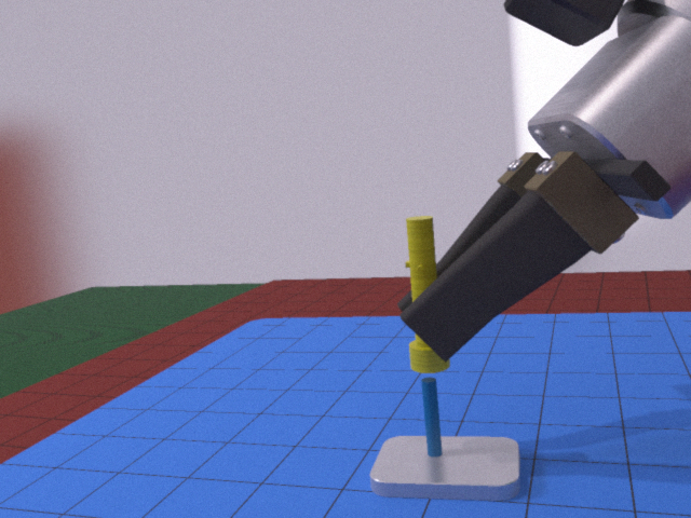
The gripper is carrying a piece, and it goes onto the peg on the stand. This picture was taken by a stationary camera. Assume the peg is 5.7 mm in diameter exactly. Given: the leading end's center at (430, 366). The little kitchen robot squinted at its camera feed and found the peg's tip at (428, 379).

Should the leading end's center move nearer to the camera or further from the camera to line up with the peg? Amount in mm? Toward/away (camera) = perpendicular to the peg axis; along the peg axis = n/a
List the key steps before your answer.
Leading end at (430, 366), peg at (428, 379)
Gap along the axis ≈ 3.7 mm
Pushed straight on, it lands at (431, 375)
Its miss has a component of 3.8 px further from the camera
Scale that way ≈ 0.88 px/mm
Offset = 3.8 / 0.88 = 4.3 mm
Final answer: nearer, 4.3 mm
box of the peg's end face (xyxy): [421, 377, 436, 382]
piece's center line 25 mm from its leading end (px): (425, 303)
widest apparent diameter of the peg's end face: 15 px
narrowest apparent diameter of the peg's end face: 5 px
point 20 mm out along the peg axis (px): (424, 328)
